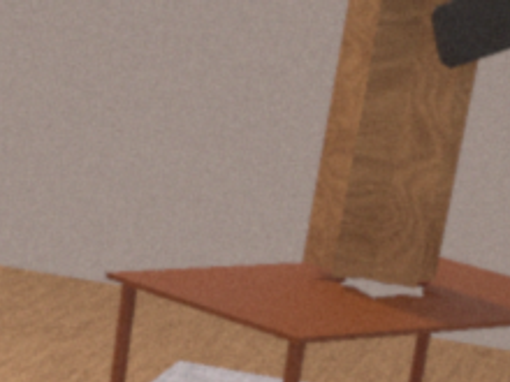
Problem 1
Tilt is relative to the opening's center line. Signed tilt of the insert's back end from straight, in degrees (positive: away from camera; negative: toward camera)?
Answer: +2°

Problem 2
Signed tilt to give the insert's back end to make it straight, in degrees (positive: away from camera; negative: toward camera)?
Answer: -2°

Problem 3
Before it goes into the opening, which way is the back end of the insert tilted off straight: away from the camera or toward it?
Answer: The back end is tilted 2° away from the camera.

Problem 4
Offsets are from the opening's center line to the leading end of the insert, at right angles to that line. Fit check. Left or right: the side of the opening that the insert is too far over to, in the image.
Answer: Left

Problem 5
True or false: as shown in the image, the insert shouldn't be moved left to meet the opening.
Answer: True
